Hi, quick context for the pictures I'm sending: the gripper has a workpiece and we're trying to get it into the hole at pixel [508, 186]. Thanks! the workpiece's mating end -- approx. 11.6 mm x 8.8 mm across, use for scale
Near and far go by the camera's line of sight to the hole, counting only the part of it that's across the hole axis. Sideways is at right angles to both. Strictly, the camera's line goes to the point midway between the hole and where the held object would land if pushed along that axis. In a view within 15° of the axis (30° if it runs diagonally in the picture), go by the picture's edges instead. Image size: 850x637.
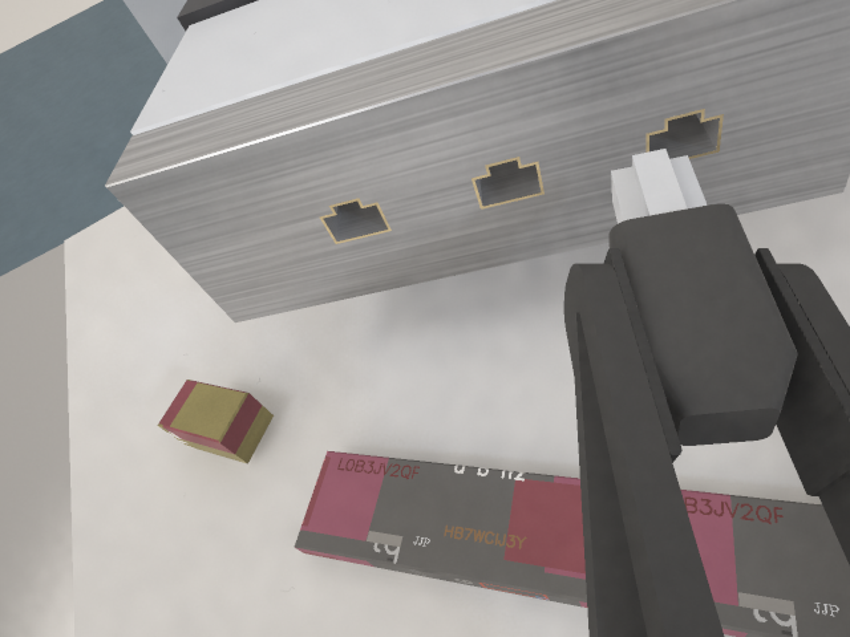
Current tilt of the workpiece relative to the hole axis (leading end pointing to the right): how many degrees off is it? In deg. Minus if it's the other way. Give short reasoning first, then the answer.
Leading end at (648, 178)
30 mm back along its center line: (693, 323)
If it were straight, that would be at (705, 322)
The difference has a component of 11.7 px to the left
At about 8.32 px/mm, that's 11.7 / 8.32 = 1.4 mm
Its rear end leans asin(1.4 / 30) = 3° that way, so its leading end points to the right
Answer: 3
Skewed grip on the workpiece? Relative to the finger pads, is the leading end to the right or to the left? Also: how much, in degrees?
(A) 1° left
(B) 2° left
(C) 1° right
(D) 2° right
D
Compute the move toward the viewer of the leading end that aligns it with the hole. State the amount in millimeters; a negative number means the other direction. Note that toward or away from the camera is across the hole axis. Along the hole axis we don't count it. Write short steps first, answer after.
Leading end at (648, 178), hole at (508, 186)
Gap along the axis ≈ 16.5 mm
Pushed straight in, it lands at (625, 121)
Its miss has a component of 25.1 px toward the viewer
Scale that way ≈ 4.19 px/mm
Offset = 25.1 / 4.19 = 6.0 mm
Answer: -6.0
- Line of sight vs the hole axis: 39°
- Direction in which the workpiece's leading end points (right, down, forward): [0.04, -0.79, 0.61]
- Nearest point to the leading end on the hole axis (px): (516, 243)
